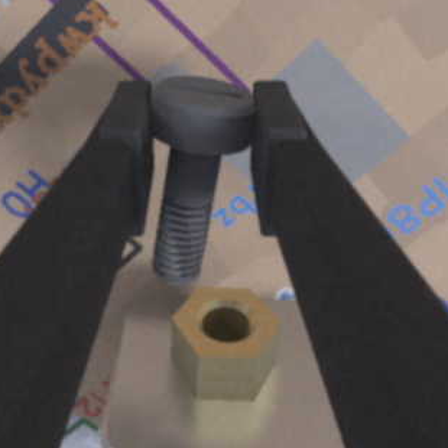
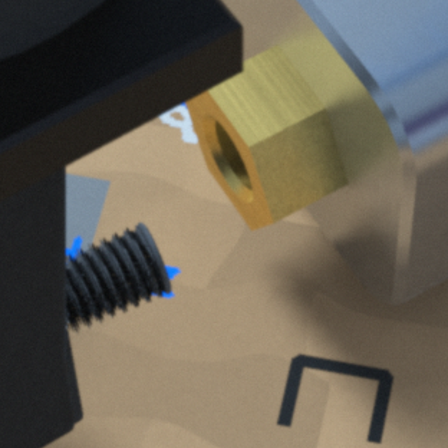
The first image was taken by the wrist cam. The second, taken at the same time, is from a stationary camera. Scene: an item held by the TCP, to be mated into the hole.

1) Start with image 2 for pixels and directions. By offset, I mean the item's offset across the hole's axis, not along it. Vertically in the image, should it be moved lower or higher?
Higher
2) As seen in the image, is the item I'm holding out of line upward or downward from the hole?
downward
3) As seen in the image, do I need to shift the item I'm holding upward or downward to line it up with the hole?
upward
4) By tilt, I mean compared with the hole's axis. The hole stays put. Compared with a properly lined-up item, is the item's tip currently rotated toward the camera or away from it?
The tip is rotated 6° toward the camera.
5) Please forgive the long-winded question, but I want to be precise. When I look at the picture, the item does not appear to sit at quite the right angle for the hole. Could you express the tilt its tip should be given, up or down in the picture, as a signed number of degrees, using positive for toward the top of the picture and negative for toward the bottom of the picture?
+5°
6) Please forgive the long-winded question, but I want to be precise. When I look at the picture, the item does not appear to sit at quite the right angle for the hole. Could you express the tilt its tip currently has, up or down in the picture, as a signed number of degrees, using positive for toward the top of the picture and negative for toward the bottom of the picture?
-5°
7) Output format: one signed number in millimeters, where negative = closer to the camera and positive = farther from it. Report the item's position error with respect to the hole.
-10.0
